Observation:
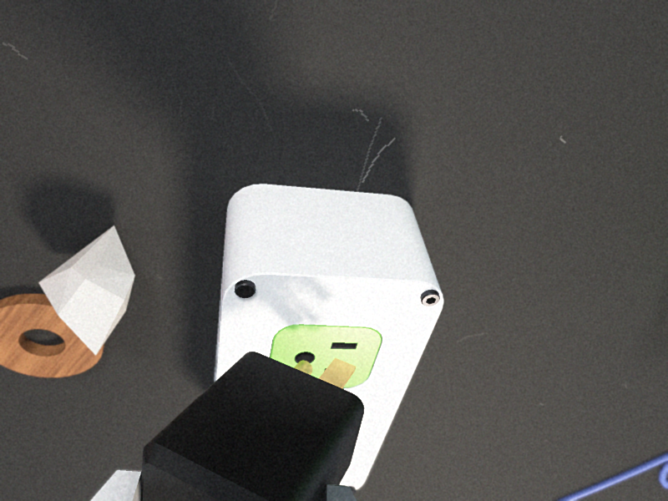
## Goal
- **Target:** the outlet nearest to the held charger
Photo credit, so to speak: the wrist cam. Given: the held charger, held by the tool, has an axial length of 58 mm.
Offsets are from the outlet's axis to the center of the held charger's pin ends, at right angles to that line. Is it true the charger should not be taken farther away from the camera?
No
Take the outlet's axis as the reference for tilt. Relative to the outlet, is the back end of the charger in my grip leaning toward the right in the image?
No
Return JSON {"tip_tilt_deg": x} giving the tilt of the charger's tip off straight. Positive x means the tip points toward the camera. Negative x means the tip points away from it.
{"tip_tilt_deg": -24}
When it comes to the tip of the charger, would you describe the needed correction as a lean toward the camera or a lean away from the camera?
Toward
